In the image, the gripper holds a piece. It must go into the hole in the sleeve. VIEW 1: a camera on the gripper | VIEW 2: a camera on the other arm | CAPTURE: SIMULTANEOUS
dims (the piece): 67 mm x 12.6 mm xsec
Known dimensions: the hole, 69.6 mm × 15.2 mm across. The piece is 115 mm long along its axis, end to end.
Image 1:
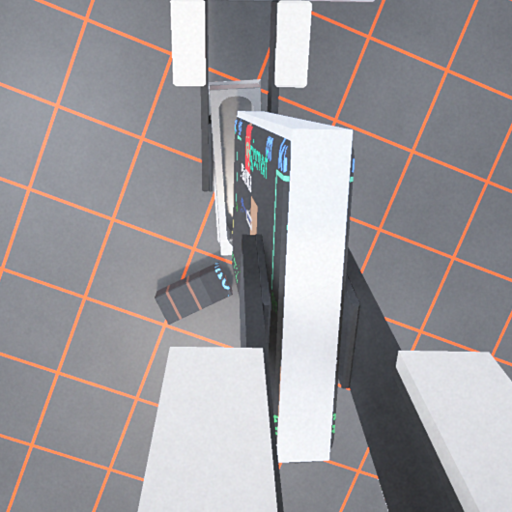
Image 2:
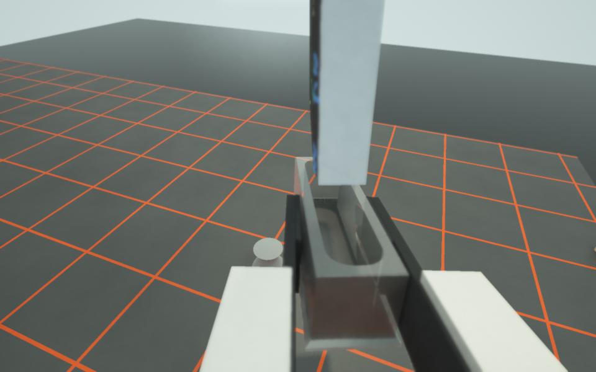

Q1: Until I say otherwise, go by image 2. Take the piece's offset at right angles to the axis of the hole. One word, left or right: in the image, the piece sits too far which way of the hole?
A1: left
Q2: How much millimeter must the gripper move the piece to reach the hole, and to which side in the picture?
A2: 3.2 mm to the right
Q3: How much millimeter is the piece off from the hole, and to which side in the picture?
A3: 3.2 mm to the left
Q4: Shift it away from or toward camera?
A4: Toward
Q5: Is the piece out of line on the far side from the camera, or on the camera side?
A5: On the far side from the camera, 2.1 mm.
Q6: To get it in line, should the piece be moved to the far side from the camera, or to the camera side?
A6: To the camera side, 2.1 mm.
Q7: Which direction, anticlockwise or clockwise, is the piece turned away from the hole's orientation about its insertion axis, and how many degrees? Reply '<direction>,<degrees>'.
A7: clockwise,5
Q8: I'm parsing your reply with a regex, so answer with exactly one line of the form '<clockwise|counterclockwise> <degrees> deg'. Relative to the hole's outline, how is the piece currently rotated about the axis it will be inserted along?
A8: clockwise 5 deg
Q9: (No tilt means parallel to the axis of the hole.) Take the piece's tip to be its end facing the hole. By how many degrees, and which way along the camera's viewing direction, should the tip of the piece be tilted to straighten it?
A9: 6° toward the camera
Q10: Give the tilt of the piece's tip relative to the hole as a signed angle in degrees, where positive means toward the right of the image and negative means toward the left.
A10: +2°
